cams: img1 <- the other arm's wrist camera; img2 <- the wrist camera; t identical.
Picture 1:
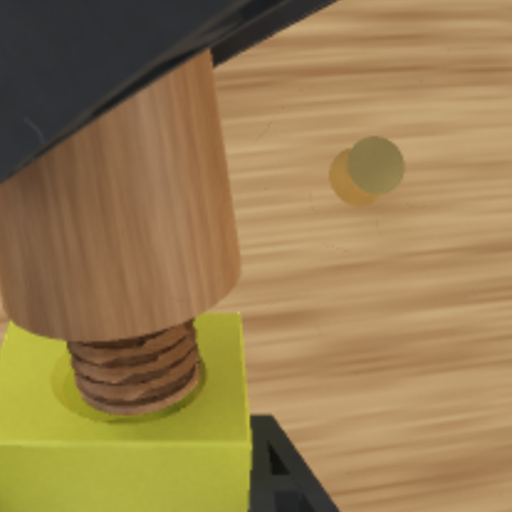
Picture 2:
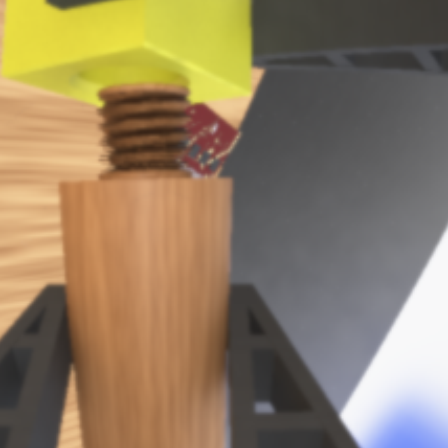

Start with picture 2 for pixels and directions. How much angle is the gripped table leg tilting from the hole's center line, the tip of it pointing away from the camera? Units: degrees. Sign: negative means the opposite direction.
-7
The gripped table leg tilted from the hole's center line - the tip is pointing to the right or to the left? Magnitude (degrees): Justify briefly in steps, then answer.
Tip at [144, 89]
50 mm back along its center line: [151, 390]
If it were straight, that would be at [144, 399]
The difference has a component of 7.9 px to the right
At about 6.08 px/mm, that's 7.9 / 6.08 = 1.3 mm
Its rear end leans asin(1.3 / 50) = 1° that way, so its tip points to the left
=> 1° left
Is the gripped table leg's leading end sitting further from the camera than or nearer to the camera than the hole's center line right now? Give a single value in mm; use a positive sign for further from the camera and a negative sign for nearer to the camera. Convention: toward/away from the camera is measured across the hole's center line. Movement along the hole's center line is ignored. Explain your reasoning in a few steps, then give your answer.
Picture 2: tip at [144, 89], hole at [129, 83]
Picture 1: tip at [139, 380], hole at [128, 373]
Let g be the gap along the axis, d the offset away from picture 2's camera, and s the offset to the right in picture 2
s ≈ 2.5 mm
In picture 2 it looks 1.0 mm out along the axis: 0.96 g + 0.27 d = 1.0
In picture 1 it looks 1.3 mm across the axis (right is positive): -0.75 d - 0.67 s = 1.3
Solving: g = 2.2 mm, d = -4.0 mm
=> -4.0
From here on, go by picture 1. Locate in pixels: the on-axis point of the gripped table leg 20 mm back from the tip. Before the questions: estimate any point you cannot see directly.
[113, 235]
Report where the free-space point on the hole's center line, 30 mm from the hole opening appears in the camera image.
[116, 158]
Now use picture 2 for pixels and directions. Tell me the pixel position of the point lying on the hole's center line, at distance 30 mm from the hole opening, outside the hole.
[127, 261]
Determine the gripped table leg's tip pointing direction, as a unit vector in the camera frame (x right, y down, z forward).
[-0.02, -1.00, -0.09]
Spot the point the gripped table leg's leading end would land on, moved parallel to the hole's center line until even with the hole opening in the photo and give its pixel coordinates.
[144, 76]
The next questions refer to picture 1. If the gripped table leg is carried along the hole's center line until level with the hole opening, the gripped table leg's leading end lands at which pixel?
[140, 393]
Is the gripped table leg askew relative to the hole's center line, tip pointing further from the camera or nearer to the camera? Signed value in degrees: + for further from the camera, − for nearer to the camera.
-3
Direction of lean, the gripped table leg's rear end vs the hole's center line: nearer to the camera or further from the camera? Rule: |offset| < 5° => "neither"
neither
